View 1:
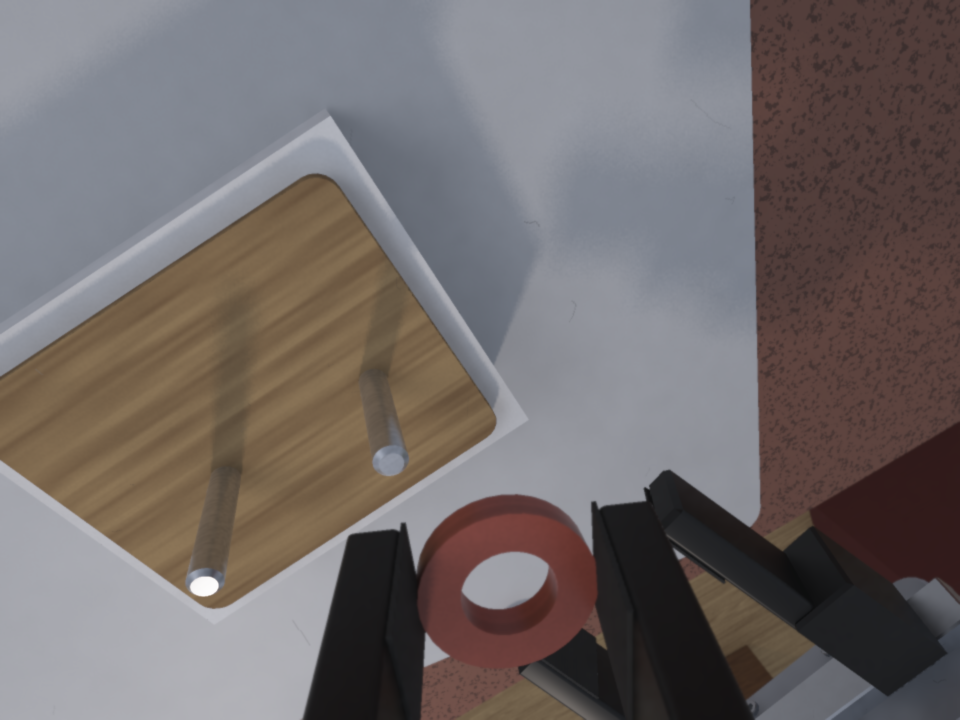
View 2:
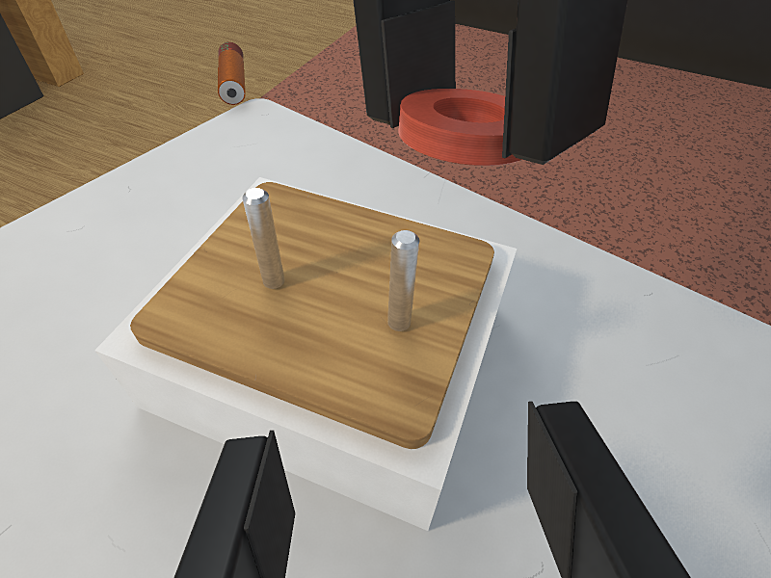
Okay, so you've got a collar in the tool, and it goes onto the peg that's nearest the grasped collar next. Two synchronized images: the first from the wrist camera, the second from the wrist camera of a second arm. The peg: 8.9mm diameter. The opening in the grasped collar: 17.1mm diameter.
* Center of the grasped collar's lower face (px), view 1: [503, 570]
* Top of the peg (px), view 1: [391, 464]
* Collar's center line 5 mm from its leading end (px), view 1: [508, 588]
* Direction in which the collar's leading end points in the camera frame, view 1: [-0.13, -0.29, 0.95]
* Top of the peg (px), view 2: [405, 236]
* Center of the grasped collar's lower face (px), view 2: [465, 137]
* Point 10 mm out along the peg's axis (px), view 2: [407, 212]
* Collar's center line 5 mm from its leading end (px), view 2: [469, 116]
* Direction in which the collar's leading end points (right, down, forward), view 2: [-0.06, 0.79, 0.62]
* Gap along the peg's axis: 42 mm
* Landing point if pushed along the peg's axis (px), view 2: [444, 261]
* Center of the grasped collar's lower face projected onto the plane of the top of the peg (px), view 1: [453, 446]
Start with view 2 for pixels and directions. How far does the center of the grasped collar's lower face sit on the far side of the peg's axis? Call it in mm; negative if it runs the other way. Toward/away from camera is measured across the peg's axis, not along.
-9
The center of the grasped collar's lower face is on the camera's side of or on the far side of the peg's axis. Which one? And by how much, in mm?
Camera's side, 9 mm
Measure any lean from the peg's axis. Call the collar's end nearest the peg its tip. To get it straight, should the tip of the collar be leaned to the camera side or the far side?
Lean it 11° to the far side.
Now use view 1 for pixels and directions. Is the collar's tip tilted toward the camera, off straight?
No.
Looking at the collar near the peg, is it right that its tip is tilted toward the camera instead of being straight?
No
